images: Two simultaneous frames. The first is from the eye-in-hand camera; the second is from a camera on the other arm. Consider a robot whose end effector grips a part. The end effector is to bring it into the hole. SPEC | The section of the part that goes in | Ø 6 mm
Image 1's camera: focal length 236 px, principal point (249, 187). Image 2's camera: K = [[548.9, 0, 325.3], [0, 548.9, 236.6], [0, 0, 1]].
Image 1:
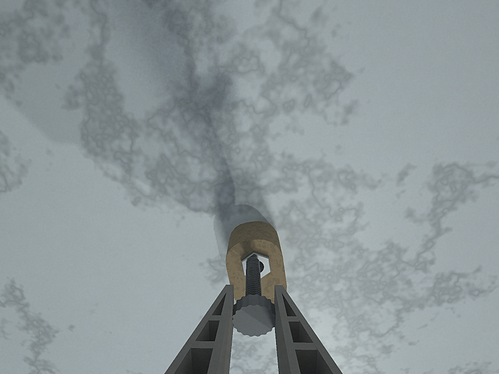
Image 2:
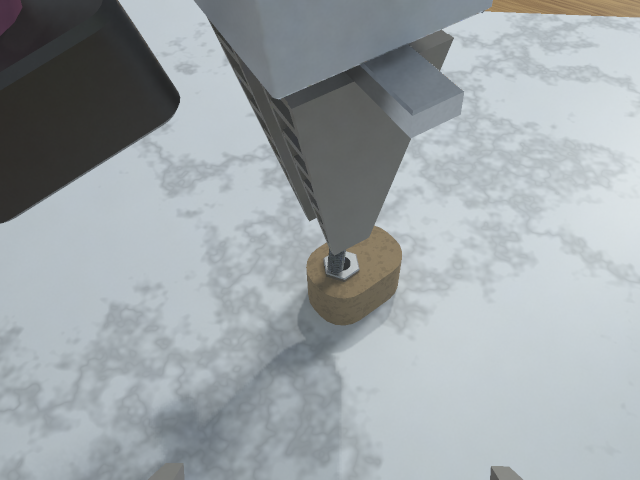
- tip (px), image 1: (252, 262)
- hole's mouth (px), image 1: (256, 267)
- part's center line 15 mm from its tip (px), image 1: (253, 289)
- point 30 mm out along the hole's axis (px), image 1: (257, 323)
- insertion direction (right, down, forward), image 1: [0.01, -0.28, 0.96]
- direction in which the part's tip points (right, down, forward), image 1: [0.00, -0.37, 0.93]
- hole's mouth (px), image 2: (341, 263)
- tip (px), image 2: (335, 267)
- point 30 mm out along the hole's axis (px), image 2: (342, 208)
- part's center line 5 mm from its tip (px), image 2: (336, 258)
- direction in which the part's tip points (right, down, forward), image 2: [-0.07, 0.67, 0.74]
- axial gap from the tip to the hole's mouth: 1.6 mm
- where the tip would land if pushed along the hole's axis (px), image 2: (335, 270)
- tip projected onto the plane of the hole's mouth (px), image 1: (252, 260)
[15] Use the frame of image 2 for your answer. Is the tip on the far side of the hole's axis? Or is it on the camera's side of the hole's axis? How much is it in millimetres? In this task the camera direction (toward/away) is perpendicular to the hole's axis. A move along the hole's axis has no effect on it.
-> 3.1 mm to the camera's side
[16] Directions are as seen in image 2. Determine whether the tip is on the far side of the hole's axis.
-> no
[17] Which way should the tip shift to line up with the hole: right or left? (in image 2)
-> right
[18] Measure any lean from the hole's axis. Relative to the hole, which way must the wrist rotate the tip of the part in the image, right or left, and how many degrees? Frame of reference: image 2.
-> Right, 5 degrees
